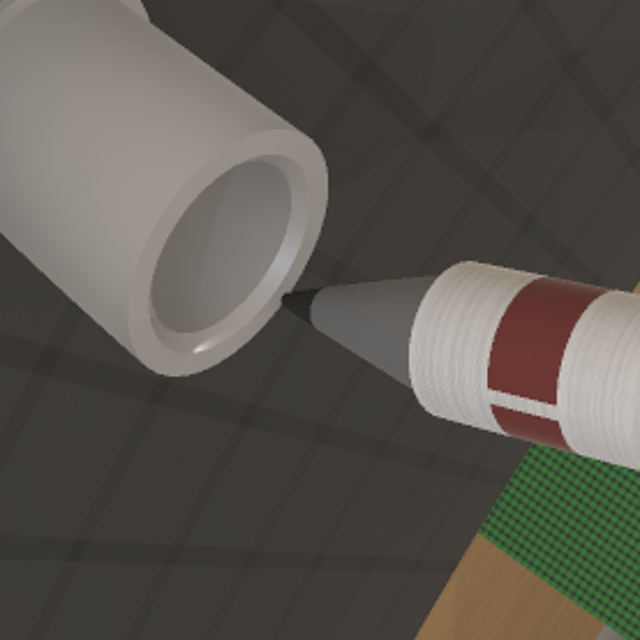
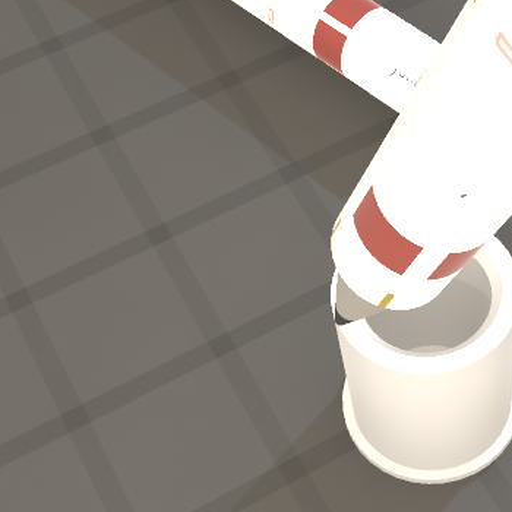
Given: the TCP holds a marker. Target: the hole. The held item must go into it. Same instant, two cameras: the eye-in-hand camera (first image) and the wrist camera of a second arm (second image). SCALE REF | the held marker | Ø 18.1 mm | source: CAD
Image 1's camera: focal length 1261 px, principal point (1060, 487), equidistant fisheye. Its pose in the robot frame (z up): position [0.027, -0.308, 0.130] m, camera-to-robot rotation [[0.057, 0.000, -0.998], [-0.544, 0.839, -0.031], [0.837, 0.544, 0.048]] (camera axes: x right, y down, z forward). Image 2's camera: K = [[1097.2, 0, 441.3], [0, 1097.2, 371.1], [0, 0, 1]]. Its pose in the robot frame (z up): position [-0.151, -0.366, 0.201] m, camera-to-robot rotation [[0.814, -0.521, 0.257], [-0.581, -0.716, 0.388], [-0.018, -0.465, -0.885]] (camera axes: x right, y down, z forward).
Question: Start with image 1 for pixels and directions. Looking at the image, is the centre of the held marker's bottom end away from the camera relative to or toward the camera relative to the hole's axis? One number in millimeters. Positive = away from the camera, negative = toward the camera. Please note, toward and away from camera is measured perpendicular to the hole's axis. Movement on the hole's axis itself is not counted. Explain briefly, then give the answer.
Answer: Image 1: leading end at (285, 299), hole at (232, 255)
Image 2: leading end at (340, 320), hole at (425, 290)
Let g be the gap along the axis, d the offset away from image 1's camera, and s the offset downward in image 1
s ≈ 0.2 mm
In image 1 it looks 9.2 mm out along the axis: 0.83 g + 0.56 d = 9.2
In image 2 it looks -14.6 mm across the axis (right is positive): -0.94 d - 0.35 s = -14.6
Solving: g = 0.7 mm, d = 15.5 mm
Answer: +15.5
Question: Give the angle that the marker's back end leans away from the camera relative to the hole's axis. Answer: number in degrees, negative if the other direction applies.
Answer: -16
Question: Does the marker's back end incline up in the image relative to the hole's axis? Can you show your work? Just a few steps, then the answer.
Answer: Leading end at (285, 299)
30 mm back along its center line: (462, 340)
If it were straight, that would be at (455, 427)
The difference has a component of 72.6 px up in the image
At about 8.59 px/mm, that's 72.6 / 8.59 = 8.5 mm
Its back end leans asin(8.5 / 30) = 16° that way, so its leading end points down in the image
Answer: yes
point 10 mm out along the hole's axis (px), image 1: (287, 298)
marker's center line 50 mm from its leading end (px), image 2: (441, 185)
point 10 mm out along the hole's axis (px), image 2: (423, 257)
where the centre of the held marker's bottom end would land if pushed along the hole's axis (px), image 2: (340, 322)
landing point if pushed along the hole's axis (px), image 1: (283, 297)
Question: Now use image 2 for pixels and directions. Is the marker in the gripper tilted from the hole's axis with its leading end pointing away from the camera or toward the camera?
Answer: away
